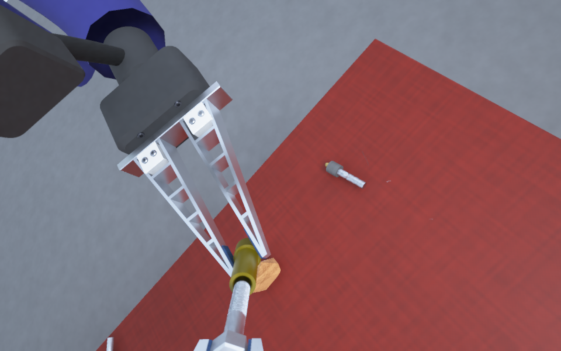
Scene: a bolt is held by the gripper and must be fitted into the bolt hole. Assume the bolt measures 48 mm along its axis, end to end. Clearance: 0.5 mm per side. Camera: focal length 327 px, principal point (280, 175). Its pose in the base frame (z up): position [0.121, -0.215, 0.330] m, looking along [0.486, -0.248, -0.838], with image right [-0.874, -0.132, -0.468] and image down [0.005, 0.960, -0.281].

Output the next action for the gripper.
It's lined up and straight, so slide it straight in.
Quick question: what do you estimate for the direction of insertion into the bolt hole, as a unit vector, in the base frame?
[0.50, -0.43, -0.76]
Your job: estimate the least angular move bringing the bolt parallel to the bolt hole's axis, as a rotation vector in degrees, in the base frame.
[0, 0, 0]
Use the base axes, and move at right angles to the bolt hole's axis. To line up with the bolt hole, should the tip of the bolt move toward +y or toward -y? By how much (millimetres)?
-y, 0.1 mm
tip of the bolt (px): (242, 287)
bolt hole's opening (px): (242, 284)
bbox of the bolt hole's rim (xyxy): [233, 276, 251, 292]
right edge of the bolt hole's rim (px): (251, 286)
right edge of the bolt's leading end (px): (249, 289)
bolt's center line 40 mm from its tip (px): (231, 345)
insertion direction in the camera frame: [-0.02, -0.19, 0.98]
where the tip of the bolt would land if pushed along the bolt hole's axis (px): (242, 284)
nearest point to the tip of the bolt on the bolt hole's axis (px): (242, 287)
